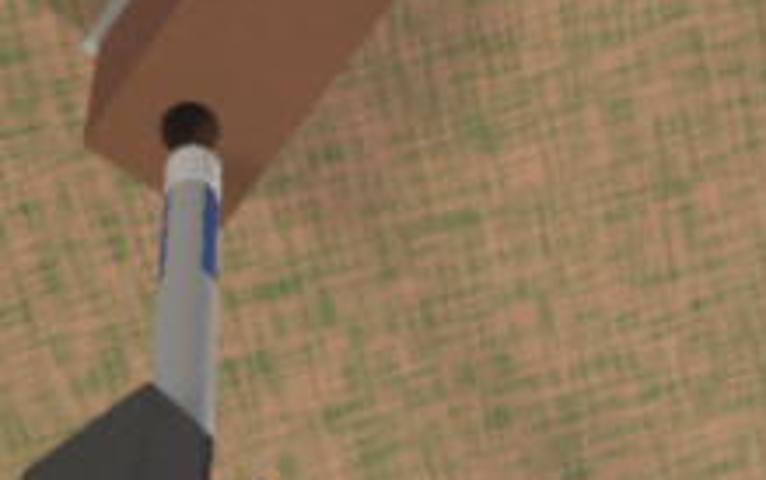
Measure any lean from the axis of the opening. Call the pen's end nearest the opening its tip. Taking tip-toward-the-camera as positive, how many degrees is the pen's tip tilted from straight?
7 degrees

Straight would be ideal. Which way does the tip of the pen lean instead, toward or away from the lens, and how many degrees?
Toward the lens, 7°
